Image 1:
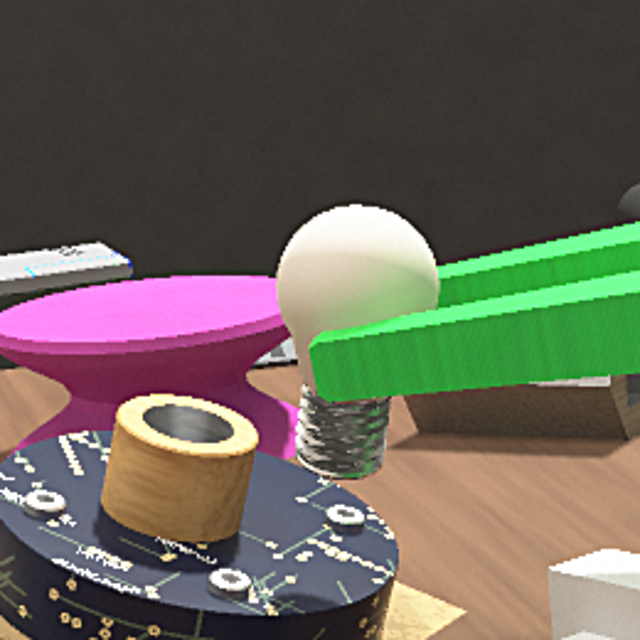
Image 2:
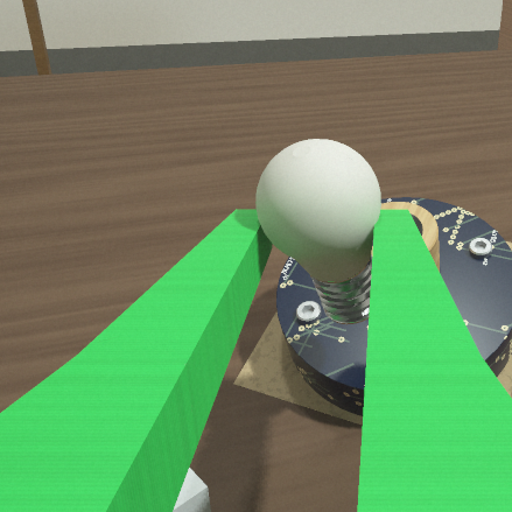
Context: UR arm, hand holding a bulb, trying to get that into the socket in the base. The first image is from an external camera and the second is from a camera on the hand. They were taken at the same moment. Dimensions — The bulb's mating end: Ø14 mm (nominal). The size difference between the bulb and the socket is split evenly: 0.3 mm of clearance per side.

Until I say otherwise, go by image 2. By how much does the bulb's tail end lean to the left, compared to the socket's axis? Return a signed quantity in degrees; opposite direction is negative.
6
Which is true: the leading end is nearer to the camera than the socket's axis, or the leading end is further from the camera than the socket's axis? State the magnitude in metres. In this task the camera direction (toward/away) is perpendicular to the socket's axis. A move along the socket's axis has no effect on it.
Nearer, 0.023 m
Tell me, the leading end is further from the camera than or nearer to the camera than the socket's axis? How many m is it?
Nearer, 0.023 m
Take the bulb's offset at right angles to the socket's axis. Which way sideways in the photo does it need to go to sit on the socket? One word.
right
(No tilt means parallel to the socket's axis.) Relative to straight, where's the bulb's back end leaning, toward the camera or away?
It's leaning away from the camera.
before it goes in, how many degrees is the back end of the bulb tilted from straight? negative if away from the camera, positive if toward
-6°
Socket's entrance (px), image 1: x=188, y=423
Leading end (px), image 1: x=339, y=459
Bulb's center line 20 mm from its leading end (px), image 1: x=351, y=343
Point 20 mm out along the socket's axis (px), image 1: x=212, y=305
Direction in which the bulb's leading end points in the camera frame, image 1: [-0.12, 0.88, 0.46]
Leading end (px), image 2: x=354, y=301
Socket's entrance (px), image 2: x=394, y=230
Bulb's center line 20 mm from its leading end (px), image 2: x=331, y=236
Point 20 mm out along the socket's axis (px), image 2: x=387, y=171
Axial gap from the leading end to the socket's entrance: 0.004 m
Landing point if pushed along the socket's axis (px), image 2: x=356, y=311
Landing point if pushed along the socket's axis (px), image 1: x=334, y=482
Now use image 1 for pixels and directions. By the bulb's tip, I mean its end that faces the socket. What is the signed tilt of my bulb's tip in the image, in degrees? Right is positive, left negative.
6°
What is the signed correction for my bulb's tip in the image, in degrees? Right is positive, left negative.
-6°
